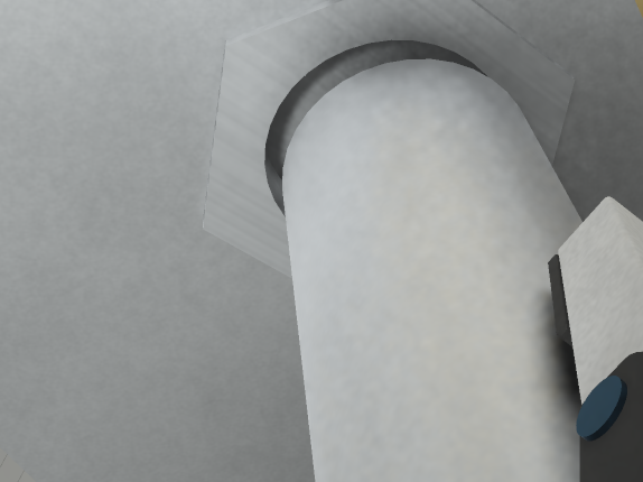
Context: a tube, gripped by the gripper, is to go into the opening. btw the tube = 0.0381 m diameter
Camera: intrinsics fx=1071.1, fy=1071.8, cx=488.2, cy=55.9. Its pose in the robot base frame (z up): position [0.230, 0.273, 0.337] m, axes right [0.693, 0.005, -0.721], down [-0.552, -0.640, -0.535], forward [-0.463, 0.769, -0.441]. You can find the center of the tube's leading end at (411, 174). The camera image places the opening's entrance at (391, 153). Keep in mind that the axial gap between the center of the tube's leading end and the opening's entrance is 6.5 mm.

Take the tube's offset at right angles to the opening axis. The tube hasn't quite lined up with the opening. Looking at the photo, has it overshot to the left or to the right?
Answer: It has overshot to the right.
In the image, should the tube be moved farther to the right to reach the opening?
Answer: No
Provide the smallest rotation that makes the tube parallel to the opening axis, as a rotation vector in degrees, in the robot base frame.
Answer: [0, 0, 0]
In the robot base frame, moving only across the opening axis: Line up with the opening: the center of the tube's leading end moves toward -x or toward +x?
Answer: -x
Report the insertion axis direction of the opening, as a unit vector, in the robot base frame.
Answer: [-0.33, 0.94, 0.00]
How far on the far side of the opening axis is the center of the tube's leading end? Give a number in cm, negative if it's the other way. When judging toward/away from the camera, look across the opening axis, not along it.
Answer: +0.06
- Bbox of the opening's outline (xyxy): [264, 40, 510, 256]
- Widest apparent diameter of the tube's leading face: 255 px
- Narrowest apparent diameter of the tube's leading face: 214 px
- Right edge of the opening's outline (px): (508, 116)
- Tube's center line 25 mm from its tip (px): (443, 274)
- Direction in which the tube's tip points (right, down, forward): [-0.23, -0.42, 0.88]
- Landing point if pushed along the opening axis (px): (404, 152)
